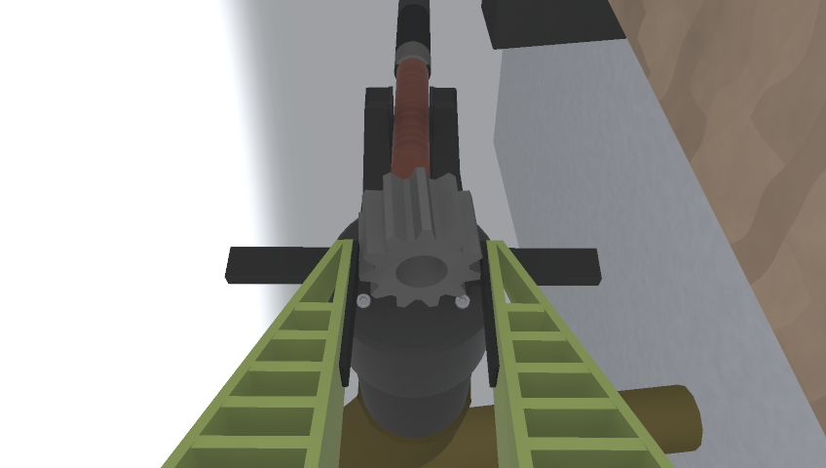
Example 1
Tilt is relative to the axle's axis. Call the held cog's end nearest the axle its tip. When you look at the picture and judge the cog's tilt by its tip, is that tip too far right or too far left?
The tip is too far left.
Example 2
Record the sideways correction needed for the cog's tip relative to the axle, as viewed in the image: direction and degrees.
Right, 4°
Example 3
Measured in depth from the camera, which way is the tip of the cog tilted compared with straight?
Toward the camera
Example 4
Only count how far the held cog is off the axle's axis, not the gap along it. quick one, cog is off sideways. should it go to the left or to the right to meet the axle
to the left
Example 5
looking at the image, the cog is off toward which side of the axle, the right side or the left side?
the right side
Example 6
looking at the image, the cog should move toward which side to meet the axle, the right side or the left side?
the left side
